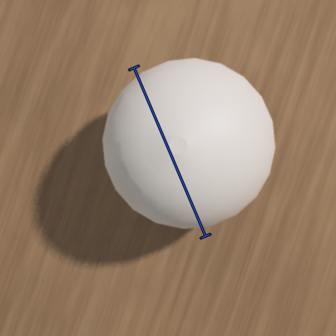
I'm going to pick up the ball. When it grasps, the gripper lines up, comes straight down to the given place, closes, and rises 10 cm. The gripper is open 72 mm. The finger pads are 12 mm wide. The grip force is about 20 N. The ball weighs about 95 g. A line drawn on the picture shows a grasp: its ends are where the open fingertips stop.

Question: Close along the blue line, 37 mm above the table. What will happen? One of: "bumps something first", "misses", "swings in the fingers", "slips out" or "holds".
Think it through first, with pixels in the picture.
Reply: Open fingertips: [134, 67] and [205, 236]
Way in: clear.
The fingers overlap it by 30 mm from their tips.
Width at the pads: 65 mm
Once gripped, the pads press on it about 10° from head-on.
Weight: about 95 g
Center of mass: [190, 143], 9 mm horizontally from the middle of where it's gripped
The pads can hold that.
Answer: holds
